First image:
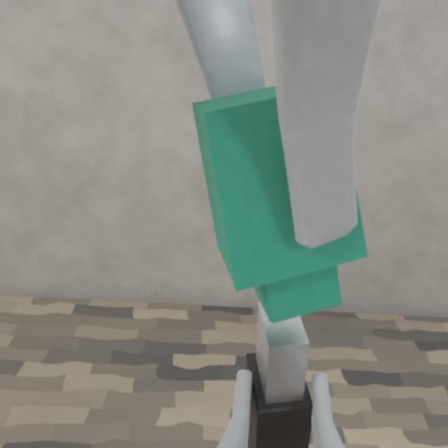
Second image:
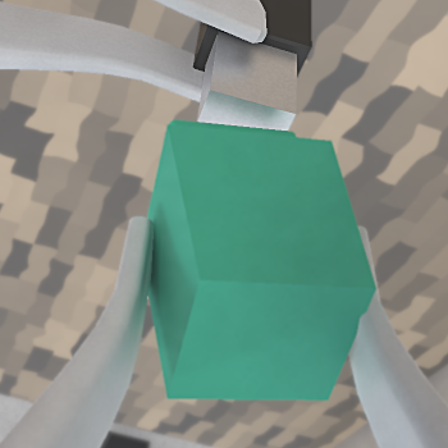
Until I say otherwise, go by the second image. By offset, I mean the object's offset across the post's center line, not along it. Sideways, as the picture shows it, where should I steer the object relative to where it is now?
Further right
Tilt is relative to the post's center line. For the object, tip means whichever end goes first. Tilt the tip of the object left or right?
Right
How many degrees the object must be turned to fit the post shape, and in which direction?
4° clockwise
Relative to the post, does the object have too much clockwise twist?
No.
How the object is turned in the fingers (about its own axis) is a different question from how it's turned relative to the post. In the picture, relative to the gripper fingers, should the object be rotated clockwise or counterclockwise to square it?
It should be rotated counterclockwise.
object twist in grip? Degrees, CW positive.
+11°
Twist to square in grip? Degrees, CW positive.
-11°
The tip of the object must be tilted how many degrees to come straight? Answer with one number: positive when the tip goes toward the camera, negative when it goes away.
+9°
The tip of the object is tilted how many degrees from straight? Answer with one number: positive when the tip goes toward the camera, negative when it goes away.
-9°
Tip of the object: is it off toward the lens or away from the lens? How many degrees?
Away from the lens, 9°
